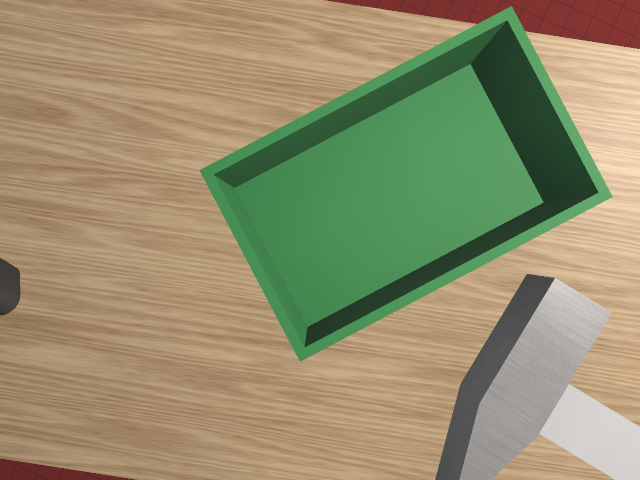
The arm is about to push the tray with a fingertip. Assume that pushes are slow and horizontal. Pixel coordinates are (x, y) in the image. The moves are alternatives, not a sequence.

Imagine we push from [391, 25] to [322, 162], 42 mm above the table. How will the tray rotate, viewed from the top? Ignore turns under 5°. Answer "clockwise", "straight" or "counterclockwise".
counterclockwise

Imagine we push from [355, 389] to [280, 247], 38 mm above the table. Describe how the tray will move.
It slides, and turns clockwise by about 35° (seen from above).

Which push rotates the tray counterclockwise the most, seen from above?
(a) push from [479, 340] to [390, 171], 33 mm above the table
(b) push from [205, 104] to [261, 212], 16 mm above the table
(b)
